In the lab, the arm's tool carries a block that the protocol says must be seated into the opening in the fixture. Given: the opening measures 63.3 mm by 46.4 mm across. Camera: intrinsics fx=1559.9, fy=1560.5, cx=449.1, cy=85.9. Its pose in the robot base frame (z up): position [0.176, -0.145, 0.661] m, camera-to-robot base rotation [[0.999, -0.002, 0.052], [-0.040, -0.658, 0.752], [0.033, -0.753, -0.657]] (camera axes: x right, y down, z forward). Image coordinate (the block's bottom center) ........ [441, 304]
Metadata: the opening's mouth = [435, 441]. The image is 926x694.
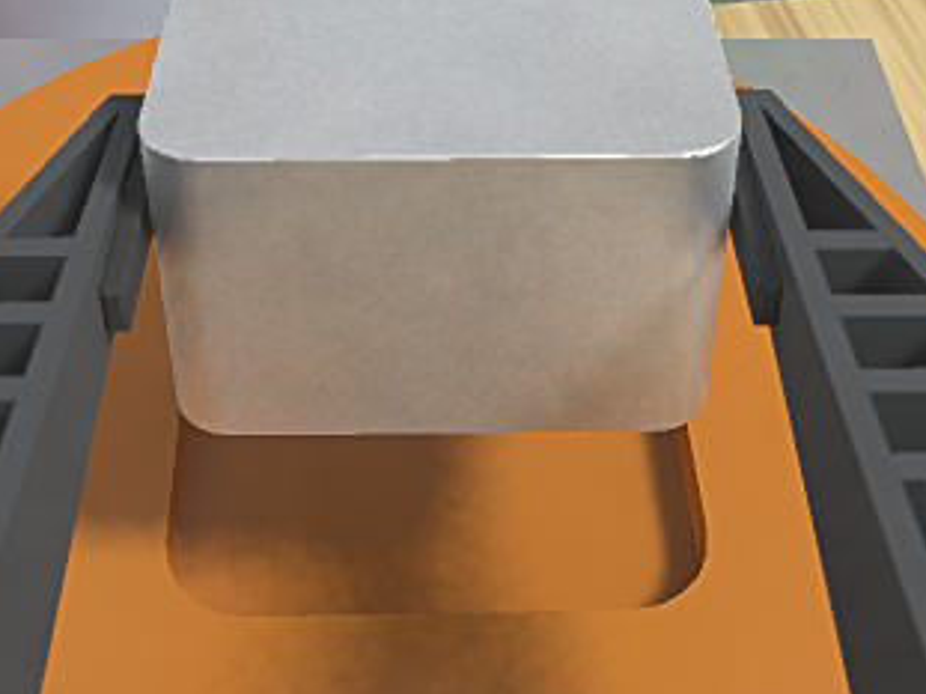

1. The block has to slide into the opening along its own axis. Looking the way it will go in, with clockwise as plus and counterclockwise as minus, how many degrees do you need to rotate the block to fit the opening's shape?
-2°

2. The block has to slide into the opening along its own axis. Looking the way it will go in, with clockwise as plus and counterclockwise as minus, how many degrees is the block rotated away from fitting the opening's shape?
+2°

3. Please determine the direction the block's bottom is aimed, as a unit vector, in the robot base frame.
[0.03, -0.12, -0.99]

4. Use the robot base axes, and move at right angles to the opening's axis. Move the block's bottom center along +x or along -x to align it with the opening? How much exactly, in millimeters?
-x, 0.1 mm

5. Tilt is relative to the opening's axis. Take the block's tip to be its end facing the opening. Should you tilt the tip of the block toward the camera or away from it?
away

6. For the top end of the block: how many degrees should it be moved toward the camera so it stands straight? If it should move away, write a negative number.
+7°

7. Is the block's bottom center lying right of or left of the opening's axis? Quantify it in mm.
Right, 0.1 mm

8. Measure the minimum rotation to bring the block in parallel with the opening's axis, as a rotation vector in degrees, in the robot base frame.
[7, 2, 0]
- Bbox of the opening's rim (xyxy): [156, 295, 721, 618]
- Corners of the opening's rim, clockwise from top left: [191, 299], [663, 295], [721, 607], [156, 618]
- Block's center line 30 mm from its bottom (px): [440, 83]
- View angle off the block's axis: 48°
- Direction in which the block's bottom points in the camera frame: [0.00, 0.83, 0.56]
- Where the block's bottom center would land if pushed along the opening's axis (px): [435, 441]
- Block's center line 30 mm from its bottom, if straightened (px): [450, 105]
